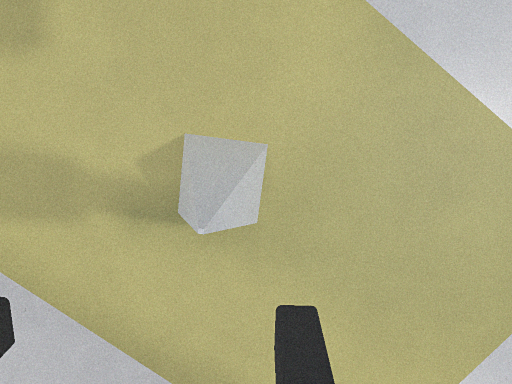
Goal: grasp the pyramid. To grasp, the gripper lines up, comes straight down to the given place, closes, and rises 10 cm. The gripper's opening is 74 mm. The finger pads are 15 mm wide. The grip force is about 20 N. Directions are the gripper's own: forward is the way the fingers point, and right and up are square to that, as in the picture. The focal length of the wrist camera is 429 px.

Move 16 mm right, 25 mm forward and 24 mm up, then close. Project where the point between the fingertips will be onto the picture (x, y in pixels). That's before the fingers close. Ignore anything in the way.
(211, 217)

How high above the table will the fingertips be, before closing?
62 mm

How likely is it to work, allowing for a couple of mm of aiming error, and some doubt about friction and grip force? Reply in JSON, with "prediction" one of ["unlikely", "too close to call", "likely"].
{"prediction": "likely"}

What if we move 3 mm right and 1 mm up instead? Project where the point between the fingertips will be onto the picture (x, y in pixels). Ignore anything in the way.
(155, 321)

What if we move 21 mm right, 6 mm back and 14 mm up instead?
(218, 289)
